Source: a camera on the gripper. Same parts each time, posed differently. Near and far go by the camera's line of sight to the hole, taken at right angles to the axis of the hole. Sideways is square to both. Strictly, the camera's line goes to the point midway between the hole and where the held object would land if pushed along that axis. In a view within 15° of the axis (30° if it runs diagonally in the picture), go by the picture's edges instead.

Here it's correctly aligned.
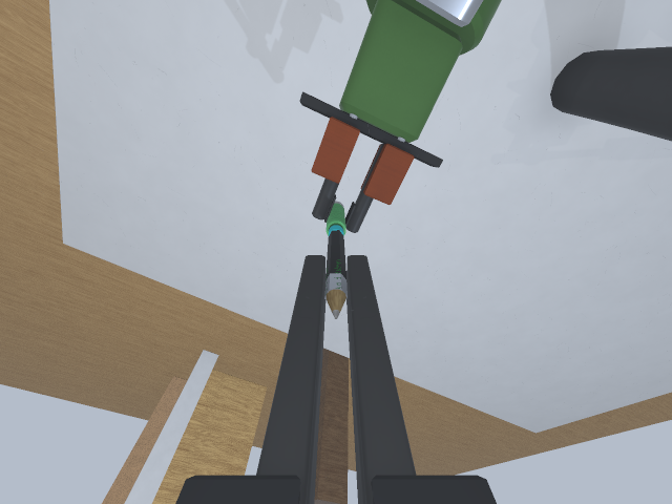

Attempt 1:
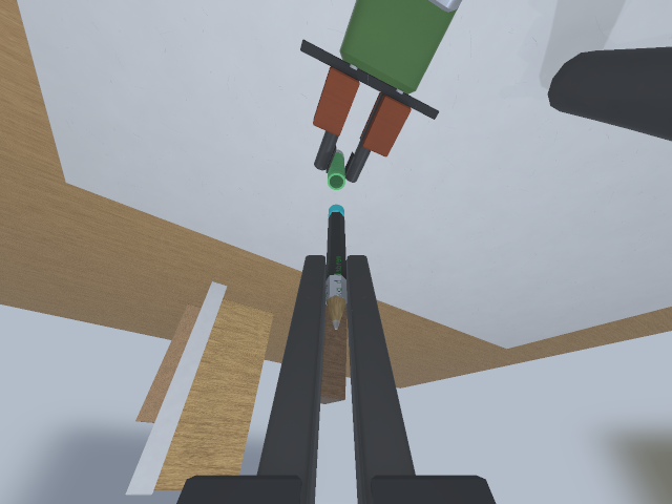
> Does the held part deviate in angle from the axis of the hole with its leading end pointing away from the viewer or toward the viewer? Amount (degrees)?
Toward, 0.2°
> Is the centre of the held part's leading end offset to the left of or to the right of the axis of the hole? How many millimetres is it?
0.0 mm
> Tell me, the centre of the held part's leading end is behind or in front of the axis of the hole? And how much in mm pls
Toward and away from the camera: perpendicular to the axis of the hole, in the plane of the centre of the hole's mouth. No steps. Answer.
0.0 mm

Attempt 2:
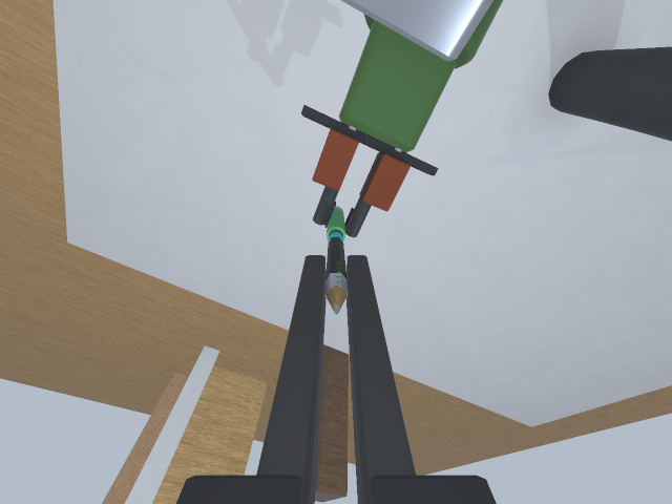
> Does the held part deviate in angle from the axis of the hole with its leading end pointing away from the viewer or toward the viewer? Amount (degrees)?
Away, 6.0°
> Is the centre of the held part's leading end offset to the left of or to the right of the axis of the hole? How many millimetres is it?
Left, 0.1 mm
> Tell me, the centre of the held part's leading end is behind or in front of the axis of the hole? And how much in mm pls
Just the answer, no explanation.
In front, 1.7 mm

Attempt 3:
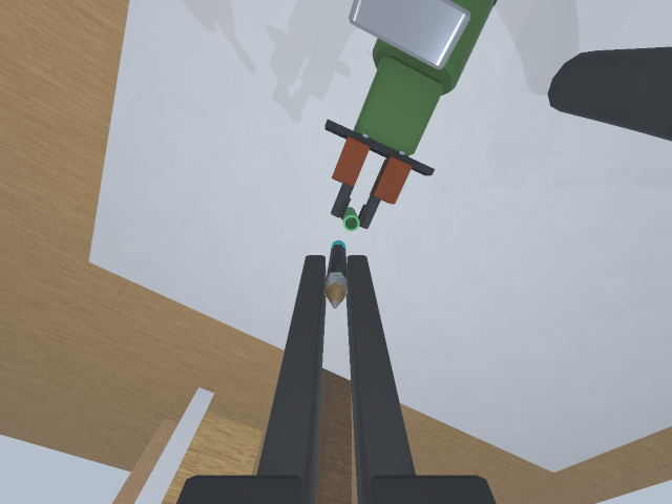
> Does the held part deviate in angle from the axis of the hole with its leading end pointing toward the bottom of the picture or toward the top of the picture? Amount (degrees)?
Down, 2.5°
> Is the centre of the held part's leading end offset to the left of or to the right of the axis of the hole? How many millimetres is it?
Left, 11.7 mm
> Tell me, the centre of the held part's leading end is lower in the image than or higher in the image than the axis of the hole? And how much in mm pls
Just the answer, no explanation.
Lower, 7.2 mm

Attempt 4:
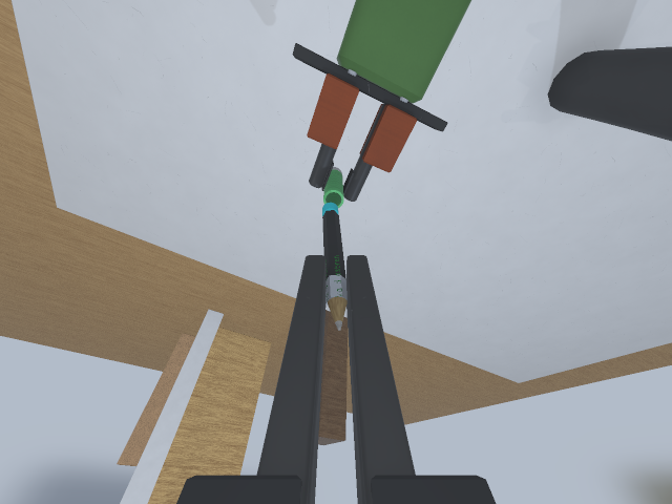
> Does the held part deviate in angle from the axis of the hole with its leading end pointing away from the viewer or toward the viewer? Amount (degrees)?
Toward, 7.6°
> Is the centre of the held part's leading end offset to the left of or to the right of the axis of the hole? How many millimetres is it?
Left, 2.1 mm
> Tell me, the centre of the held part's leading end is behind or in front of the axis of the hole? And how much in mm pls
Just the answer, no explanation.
Behind, 1.4 mm

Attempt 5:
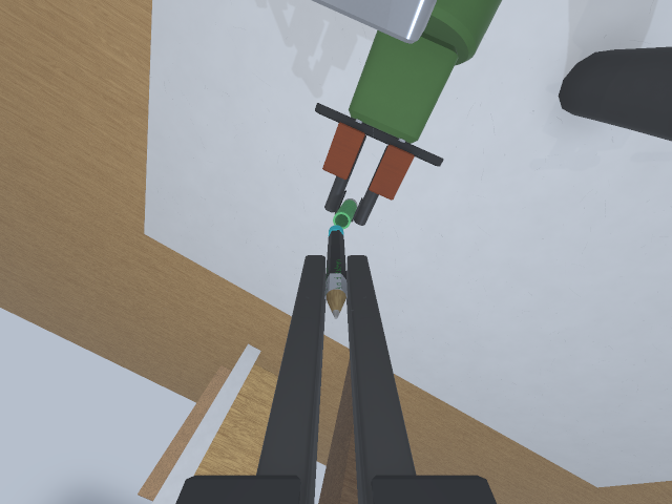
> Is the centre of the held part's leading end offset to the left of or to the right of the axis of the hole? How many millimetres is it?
Right, 0.3 mm
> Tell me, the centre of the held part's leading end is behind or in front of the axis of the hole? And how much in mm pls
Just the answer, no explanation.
In front, 1.8 mm

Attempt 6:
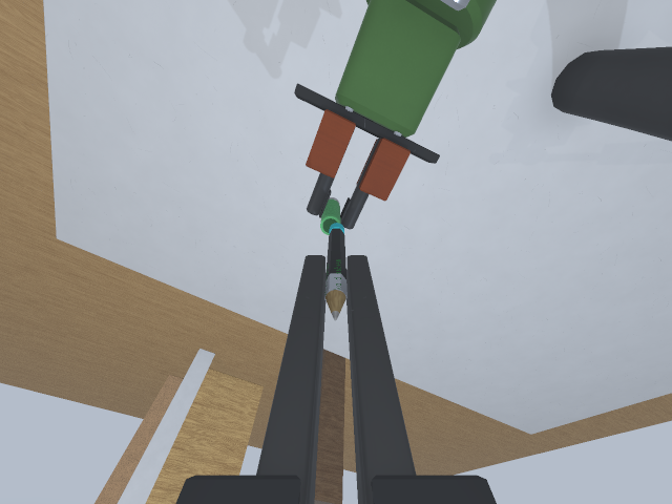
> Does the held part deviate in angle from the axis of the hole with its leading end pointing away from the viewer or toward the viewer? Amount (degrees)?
Toward, 1.6°
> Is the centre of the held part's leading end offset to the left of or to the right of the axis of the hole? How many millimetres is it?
Right, 4.4 mm
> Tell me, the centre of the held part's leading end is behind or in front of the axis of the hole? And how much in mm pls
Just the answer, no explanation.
Behind, 2.2 mm

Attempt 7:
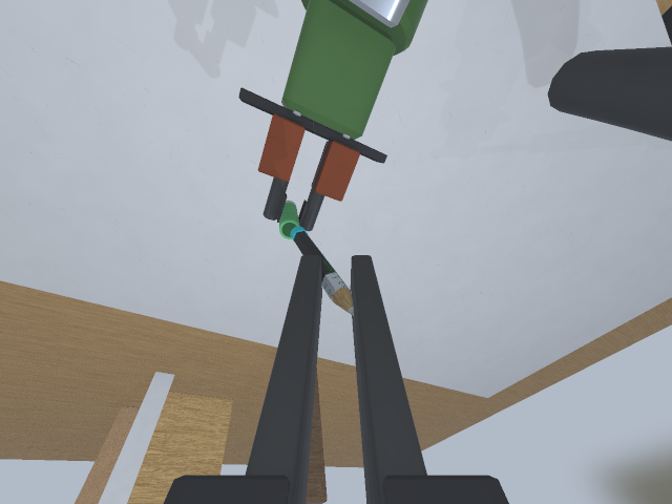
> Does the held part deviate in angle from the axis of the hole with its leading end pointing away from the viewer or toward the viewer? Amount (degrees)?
Toward, 0.6°
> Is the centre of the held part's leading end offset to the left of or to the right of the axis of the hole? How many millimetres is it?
Right, 5.1 mm
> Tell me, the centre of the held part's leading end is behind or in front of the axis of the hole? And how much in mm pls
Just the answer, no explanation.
Behind, 0.6 mm
